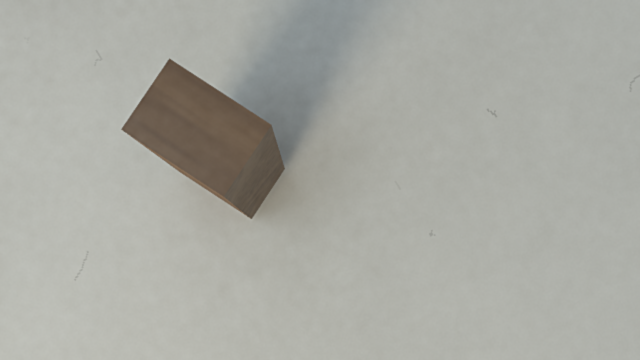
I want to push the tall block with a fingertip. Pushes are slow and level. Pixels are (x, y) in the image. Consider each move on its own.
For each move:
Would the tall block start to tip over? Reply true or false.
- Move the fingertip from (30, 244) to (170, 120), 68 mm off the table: true
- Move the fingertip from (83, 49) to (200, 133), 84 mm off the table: true
